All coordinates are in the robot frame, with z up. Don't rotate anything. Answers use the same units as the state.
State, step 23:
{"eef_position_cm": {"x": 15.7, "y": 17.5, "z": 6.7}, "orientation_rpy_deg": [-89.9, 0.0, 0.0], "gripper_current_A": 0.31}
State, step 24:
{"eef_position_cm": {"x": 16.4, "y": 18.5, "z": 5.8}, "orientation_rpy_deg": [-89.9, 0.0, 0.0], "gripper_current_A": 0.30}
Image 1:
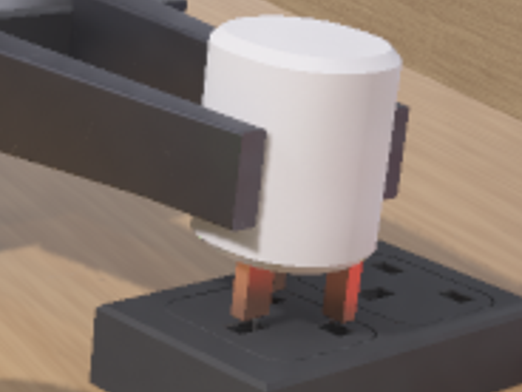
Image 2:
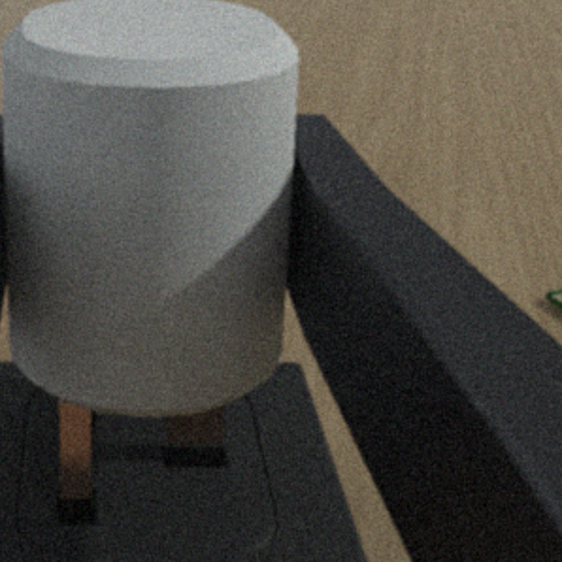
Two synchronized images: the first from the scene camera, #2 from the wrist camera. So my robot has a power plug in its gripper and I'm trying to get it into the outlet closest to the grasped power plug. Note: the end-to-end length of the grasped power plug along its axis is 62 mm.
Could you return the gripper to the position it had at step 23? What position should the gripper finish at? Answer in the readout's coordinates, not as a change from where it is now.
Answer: {"x": 15.7, "y": 17.5, "z": 6.7}
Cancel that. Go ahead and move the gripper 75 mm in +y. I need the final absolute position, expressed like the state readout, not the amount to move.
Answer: {"x": 16.4, "y": 26.0, "z": 5.8}
